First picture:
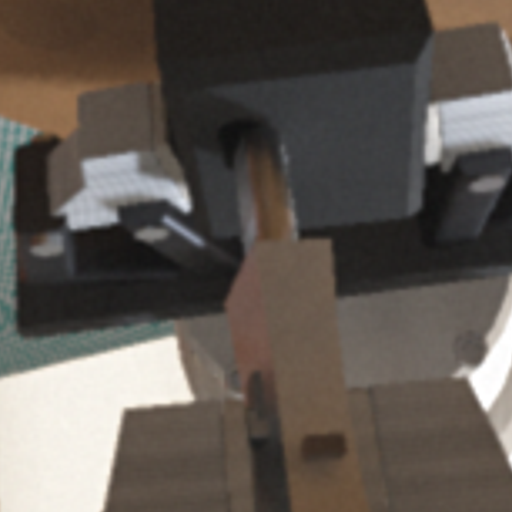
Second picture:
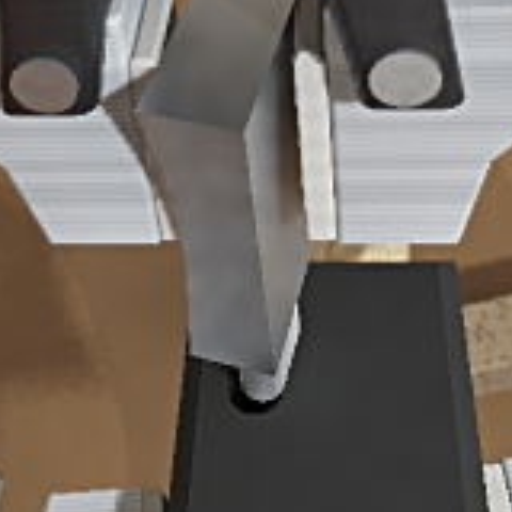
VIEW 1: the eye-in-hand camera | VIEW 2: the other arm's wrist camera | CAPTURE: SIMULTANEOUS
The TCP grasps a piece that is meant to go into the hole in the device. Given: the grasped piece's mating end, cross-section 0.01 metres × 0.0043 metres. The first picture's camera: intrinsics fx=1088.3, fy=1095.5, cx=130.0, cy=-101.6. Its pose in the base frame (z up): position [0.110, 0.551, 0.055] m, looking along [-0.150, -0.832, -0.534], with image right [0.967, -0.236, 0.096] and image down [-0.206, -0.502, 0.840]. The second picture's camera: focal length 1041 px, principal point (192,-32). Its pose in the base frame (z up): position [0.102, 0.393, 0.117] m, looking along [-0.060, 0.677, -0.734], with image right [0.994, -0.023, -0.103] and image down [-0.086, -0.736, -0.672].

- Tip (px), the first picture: (256,146)
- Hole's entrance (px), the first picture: (243,146)
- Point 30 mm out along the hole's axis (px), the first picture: (278,432)
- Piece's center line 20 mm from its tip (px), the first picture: (283,333)
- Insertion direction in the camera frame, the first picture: [-0.04, -0.72, 0.69]
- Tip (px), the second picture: (271,355)
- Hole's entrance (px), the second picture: (256,363)
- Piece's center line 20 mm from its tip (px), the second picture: (255,238)
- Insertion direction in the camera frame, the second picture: [0.11, 0.81, 0.58]
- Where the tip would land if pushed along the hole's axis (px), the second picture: (271,358)
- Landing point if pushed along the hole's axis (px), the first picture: (256,142)

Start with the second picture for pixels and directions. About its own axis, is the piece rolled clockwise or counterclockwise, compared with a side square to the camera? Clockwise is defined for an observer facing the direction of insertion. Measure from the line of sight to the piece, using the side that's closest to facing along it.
Clockwise

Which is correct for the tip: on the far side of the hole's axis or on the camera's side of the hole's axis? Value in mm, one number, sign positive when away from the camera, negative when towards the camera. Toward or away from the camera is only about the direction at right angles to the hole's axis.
0.3

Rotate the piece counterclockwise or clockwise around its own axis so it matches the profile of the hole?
Counterclockwise

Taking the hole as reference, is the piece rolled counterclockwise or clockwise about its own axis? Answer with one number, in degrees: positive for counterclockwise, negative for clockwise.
-13.9

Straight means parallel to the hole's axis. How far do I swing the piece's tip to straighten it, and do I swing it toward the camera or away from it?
5.3°, toward the camera

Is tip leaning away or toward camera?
away

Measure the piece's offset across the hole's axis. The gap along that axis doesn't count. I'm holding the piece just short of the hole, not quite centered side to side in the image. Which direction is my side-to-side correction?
Leftward.

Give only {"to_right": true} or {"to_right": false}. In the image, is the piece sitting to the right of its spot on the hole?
{"to_right": true}

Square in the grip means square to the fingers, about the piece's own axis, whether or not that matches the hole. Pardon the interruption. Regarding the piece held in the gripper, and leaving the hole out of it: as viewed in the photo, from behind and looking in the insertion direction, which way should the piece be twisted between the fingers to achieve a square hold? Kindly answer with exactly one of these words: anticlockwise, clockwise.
anticlockwise

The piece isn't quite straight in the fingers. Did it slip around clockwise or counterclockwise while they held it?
It slipped around clockwise, 13.9 degrees.

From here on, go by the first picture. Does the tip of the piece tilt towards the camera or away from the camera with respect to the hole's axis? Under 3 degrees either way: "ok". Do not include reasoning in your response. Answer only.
Towards

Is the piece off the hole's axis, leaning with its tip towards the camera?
Yes
